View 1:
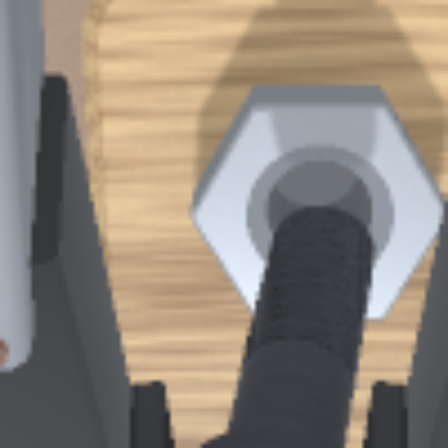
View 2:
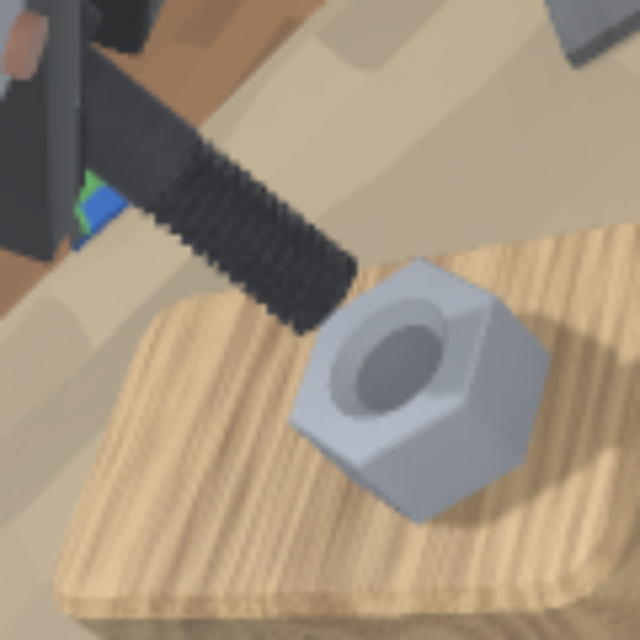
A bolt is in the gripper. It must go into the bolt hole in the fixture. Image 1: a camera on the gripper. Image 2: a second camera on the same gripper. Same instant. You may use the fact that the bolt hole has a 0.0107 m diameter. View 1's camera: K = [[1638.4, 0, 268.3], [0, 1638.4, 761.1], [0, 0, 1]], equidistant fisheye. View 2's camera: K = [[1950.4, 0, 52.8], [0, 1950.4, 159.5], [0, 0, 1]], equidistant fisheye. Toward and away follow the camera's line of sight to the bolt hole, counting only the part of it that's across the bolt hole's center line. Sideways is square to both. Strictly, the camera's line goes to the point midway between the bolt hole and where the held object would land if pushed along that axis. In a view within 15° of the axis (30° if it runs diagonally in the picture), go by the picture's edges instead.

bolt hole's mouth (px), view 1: (320, 216)
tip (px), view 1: (323, 246)
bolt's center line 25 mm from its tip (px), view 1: (290, 416)
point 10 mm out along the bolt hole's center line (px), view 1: (323, 242)
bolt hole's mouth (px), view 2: (388, 357)
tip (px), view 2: (327, 298)
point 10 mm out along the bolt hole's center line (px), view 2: (333, 304)
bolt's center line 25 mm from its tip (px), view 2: (134, 143)
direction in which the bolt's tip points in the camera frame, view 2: [0.78, 0.61, 0.16]
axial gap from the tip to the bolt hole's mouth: 11 mm
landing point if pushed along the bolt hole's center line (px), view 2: (387, 357)
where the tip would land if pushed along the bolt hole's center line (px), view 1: (320, 216)
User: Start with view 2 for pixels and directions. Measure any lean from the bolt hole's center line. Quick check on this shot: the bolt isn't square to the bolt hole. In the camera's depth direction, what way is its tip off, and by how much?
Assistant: Toward the camera, 20°
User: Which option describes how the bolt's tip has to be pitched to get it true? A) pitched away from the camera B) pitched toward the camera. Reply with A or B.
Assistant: A
